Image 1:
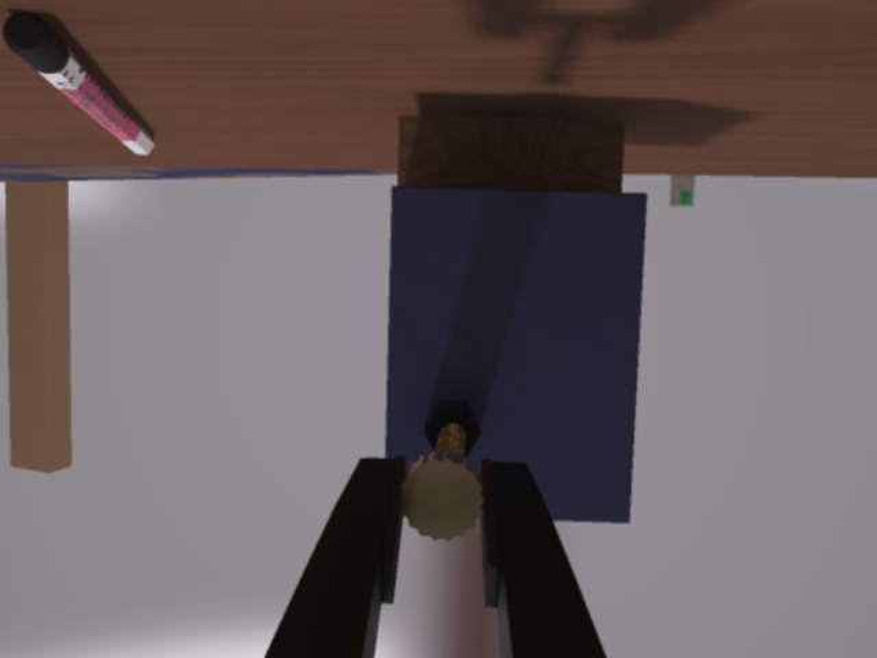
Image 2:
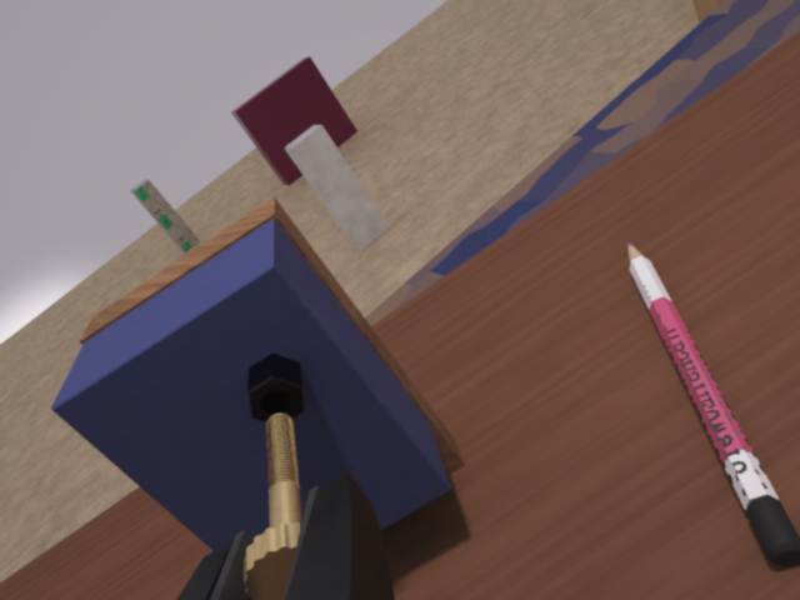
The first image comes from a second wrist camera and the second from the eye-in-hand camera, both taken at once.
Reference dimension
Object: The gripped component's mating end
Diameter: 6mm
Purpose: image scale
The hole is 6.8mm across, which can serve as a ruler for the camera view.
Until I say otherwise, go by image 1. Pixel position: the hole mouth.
x=452, y=433
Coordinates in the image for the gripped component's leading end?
x=452, y=435
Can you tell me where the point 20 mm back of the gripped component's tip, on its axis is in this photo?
x=448, y=459
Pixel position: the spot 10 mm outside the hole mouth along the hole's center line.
x=452, y=443
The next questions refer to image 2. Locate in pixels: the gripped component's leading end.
x=280, y=424
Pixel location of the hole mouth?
x=276, y=402
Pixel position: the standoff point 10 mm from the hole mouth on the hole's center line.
x=276, y=429
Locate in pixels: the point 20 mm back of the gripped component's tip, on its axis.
x=283, y=482
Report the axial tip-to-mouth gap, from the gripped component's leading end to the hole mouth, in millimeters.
6.8
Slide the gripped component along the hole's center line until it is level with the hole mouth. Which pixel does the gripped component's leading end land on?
x=279, y=406
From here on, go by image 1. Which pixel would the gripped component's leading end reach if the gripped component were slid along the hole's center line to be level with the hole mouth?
x=452, y=428
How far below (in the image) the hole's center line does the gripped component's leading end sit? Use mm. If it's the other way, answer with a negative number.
-1.2
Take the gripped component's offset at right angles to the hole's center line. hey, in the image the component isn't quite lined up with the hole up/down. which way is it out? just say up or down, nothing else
up
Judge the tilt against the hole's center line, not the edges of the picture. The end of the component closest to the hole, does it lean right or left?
It leans right.
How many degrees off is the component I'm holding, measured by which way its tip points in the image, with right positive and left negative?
3°
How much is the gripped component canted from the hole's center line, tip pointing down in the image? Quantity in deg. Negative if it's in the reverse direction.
-1
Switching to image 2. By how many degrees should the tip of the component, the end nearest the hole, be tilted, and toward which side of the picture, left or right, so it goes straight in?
2° to the right
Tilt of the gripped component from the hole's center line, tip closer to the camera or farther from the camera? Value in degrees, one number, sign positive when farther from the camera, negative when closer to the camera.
2
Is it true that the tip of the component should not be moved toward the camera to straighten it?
No
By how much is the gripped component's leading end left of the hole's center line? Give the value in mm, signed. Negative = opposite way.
-0.8
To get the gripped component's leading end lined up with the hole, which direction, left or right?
left
